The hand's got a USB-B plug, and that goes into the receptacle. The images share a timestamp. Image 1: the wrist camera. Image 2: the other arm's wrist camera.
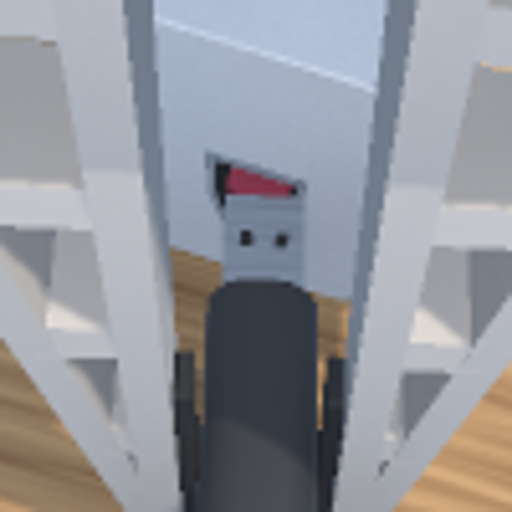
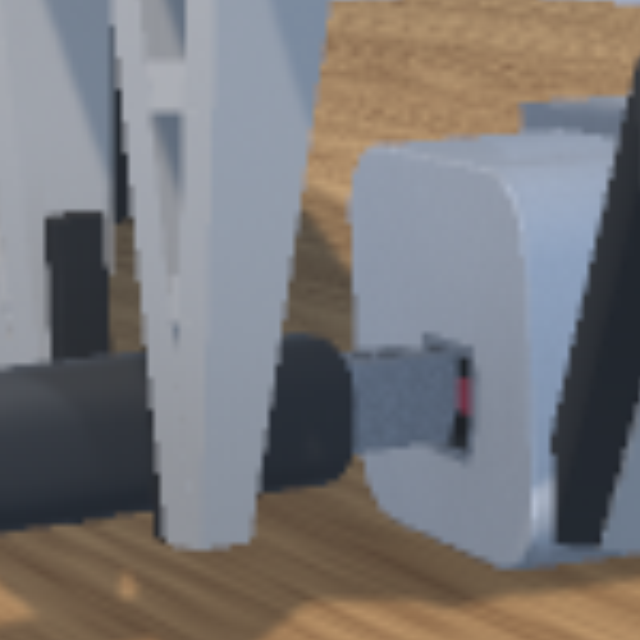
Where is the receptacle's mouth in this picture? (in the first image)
[254, 199]
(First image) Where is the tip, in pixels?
[264, 218]
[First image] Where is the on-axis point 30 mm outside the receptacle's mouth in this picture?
[156, 437]
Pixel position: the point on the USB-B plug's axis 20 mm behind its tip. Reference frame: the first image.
[260, 383]
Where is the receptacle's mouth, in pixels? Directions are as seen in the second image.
[450, 399]
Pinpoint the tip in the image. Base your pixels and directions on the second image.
[427, 393]
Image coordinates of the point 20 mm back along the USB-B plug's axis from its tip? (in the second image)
[236, 418]
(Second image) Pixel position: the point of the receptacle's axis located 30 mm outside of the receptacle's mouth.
[109, 438]
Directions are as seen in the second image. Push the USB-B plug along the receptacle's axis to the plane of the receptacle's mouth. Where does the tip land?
[459, 389]
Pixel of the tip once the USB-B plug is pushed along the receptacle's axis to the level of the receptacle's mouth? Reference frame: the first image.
[272, 197]
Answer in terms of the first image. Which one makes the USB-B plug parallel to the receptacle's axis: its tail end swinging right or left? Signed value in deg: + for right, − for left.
-16
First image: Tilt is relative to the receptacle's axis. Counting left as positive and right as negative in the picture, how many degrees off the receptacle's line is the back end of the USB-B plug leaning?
-16°
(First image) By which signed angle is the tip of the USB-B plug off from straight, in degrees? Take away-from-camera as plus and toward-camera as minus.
+6°
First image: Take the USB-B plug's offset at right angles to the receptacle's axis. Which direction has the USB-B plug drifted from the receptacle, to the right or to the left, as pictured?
It has drifted to the right.
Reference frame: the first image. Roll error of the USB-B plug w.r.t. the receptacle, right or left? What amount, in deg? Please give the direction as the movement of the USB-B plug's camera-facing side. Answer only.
2 degrees left
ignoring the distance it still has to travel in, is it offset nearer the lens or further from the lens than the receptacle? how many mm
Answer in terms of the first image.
nearer the lens, 1 mm
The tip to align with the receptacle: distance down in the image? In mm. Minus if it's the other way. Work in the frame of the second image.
1
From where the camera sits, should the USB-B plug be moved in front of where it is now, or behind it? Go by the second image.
behind
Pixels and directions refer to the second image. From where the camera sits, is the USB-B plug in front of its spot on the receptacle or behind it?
in front
